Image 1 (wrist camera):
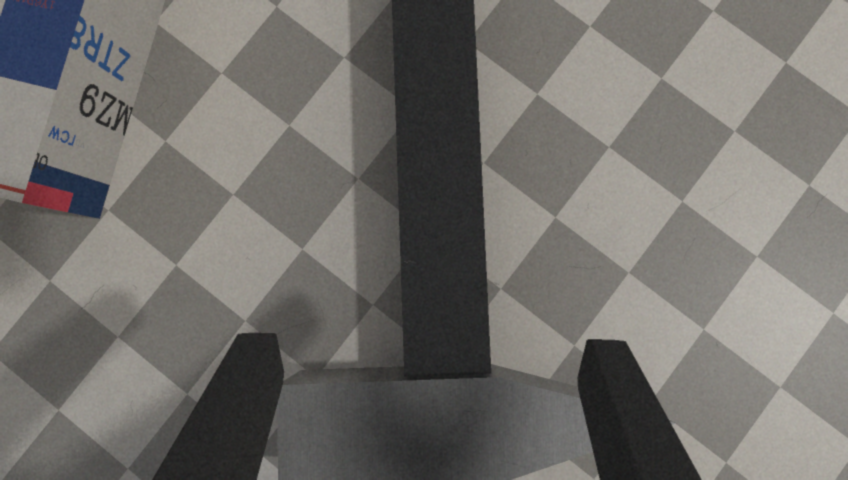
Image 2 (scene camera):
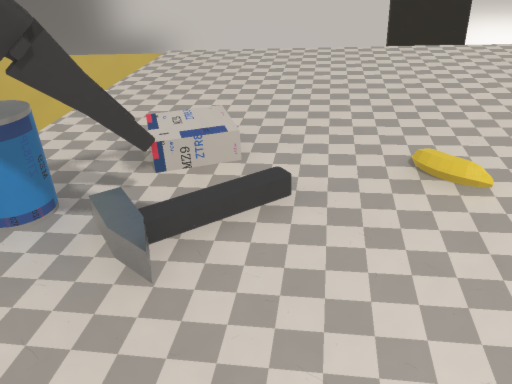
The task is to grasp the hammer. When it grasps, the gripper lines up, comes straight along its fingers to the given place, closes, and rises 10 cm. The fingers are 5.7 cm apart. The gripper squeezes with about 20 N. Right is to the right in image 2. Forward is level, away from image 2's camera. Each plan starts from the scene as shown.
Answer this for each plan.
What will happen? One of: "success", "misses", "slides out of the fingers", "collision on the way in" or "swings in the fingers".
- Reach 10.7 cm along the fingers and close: swings in the fingers
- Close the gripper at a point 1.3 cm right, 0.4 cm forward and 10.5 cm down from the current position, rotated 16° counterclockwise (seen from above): collision on the way in
